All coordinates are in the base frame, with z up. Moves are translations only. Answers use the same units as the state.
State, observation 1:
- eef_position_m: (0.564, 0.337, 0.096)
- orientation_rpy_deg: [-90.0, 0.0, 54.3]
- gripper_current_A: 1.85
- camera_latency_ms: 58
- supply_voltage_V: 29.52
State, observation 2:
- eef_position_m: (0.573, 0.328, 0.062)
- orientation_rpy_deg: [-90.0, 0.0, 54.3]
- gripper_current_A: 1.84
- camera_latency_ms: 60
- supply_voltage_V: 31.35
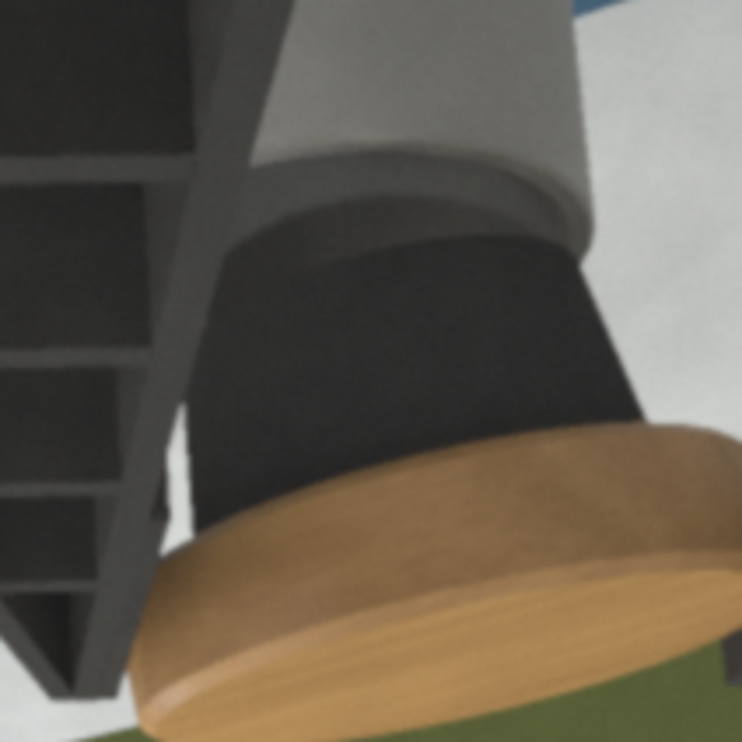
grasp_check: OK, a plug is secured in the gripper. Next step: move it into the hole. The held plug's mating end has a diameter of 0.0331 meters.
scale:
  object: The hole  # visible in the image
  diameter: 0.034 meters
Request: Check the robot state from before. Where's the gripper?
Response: (0.573, 0.328, 0.062)
